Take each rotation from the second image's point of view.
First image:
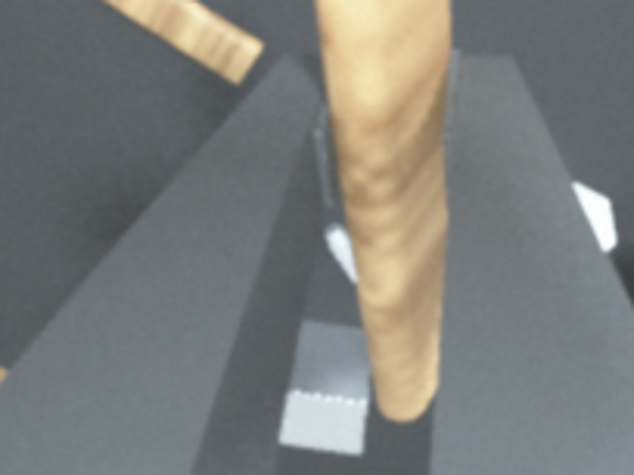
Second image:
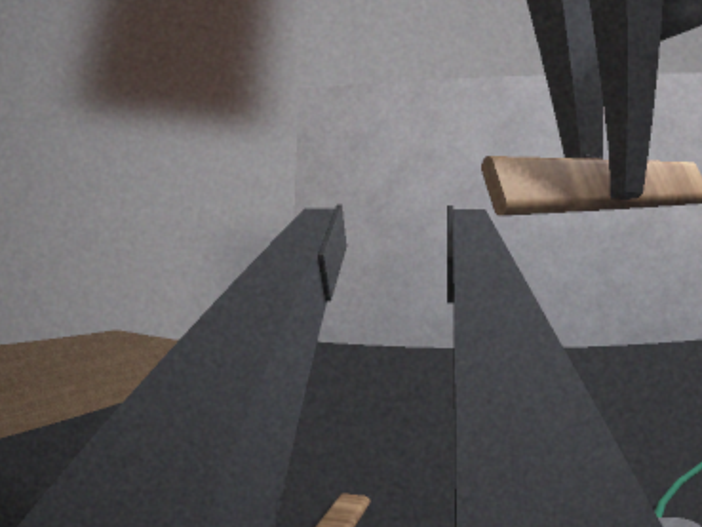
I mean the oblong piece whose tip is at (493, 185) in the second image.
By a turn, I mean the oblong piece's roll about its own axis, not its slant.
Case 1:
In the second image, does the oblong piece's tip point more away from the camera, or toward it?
toward

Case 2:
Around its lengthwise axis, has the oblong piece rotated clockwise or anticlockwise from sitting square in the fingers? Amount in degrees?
anticlockwise, 23 degrees
